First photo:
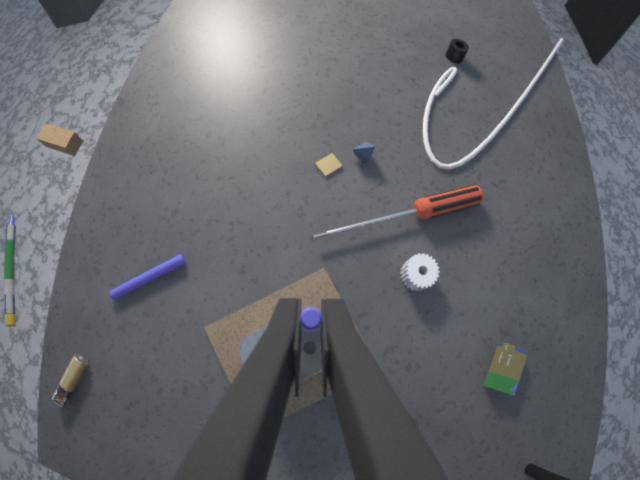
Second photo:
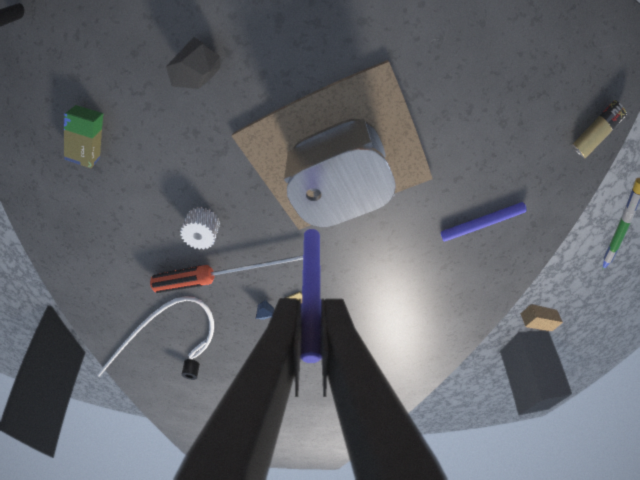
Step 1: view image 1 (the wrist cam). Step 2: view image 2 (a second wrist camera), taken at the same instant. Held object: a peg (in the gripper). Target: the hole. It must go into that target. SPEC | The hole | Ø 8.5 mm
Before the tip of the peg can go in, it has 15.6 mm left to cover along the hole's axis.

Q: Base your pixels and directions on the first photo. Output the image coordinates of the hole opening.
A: (309, 348)

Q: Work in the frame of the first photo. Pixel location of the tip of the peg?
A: (311, 325)

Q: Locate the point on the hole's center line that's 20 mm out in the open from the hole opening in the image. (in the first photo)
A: (309, 349)

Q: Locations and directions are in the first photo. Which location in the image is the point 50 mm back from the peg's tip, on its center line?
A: (311, 321)

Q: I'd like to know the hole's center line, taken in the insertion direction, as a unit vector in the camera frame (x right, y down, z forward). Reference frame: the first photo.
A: [-0.03, 0.28, 0.96]

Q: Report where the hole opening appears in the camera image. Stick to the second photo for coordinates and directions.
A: (313, 194)

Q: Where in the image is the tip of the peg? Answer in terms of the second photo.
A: (311, 233)

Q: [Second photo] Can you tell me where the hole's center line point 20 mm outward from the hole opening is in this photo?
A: (313, 218)

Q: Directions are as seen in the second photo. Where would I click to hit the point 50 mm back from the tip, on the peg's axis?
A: (311, 312)

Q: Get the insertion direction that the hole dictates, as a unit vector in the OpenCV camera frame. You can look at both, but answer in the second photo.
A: [-0.01, -0.69, 0.73]

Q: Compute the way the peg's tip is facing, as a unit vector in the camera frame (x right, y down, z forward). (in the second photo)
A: [-0.01, -0.69, 0.73]

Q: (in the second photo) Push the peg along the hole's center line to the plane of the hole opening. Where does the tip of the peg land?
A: (312, 214)

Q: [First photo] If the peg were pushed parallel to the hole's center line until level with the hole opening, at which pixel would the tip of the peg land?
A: (311, 326)

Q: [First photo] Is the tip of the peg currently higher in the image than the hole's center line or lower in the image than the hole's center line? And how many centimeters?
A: higher, 1.4 cm

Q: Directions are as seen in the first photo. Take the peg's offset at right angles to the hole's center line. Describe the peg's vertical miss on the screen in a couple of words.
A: Too far up

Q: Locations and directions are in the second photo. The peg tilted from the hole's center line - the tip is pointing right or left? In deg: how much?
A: 0.0°

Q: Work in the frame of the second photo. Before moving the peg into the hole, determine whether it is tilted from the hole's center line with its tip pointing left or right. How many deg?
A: 0.0°

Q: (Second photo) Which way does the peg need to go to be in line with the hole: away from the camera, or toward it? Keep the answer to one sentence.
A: It needs to go toward the camera.

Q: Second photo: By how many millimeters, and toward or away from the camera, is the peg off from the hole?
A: 14 mm away from the camera.
